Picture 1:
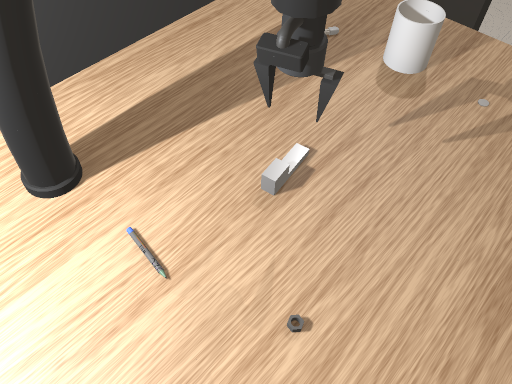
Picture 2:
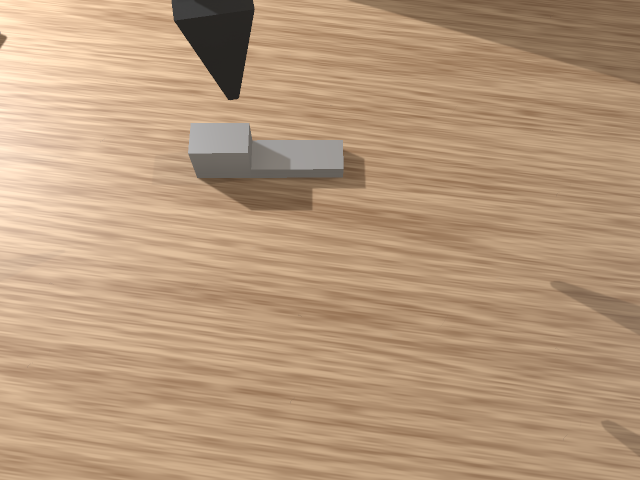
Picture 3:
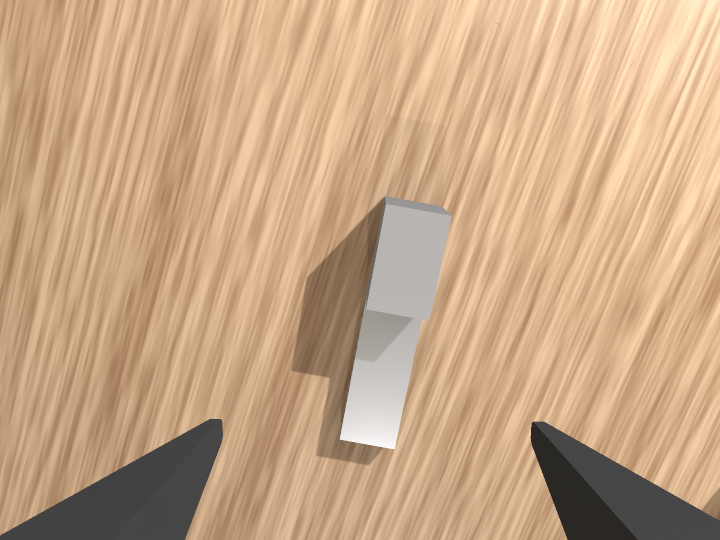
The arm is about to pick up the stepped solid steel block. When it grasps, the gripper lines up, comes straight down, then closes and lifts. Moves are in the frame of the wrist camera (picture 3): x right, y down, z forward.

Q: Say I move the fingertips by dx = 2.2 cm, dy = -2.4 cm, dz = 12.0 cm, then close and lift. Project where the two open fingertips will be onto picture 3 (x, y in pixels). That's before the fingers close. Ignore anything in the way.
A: [338, 296] and [502, 297]

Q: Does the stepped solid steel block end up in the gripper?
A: Yes

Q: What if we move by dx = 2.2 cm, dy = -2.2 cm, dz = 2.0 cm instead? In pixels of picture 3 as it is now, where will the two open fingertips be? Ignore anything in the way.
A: [324, 321] and [593, 322]

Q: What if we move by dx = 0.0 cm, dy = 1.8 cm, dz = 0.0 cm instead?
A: [222, 508] and [531, 511]

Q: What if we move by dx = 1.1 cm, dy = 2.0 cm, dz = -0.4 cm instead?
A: [268, 522] and [586, 526]

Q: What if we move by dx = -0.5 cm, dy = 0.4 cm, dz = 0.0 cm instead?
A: [199, 444] and [507, 447]

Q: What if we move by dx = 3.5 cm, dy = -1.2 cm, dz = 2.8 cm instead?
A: [373, 358] and [629, 359]

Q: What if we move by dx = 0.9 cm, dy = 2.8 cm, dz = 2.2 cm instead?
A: [277, 512] and [544, 515]

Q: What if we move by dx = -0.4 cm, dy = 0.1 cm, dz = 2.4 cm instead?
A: [228, 408] and [491, 410]
